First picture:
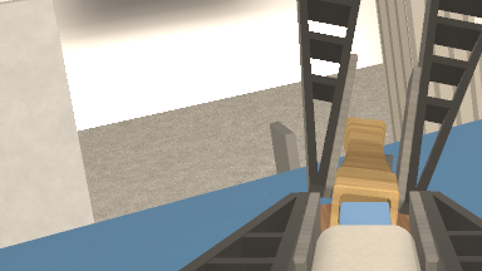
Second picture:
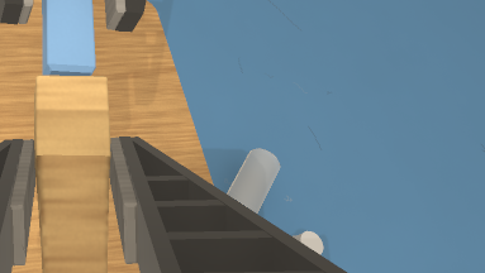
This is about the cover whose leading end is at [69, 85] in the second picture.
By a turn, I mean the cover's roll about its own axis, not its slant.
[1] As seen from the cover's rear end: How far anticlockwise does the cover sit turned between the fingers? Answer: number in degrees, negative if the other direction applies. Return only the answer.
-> -5

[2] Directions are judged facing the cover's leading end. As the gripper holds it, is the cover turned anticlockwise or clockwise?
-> Anticlockwise

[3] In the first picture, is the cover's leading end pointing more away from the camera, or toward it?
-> Toward

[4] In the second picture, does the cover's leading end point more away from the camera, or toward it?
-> Away
